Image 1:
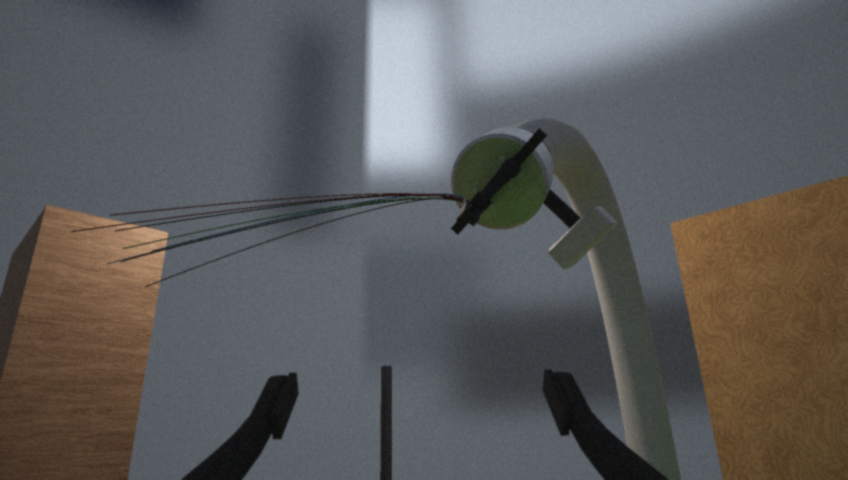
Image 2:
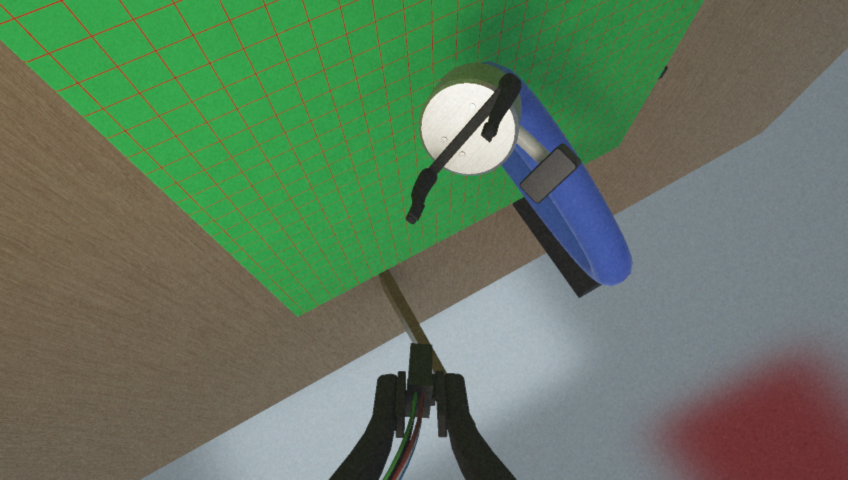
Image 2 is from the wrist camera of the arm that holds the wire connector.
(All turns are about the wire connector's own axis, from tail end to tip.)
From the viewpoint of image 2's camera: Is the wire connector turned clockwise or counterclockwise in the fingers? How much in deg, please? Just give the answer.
4 degrees clockwise
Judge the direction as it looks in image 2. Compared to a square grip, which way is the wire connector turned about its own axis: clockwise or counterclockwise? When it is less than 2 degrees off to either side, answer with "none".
clockwise
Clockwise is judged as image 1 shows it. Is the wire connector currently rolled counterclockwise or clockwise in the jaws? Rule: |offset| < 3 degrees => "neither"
counterclockwise
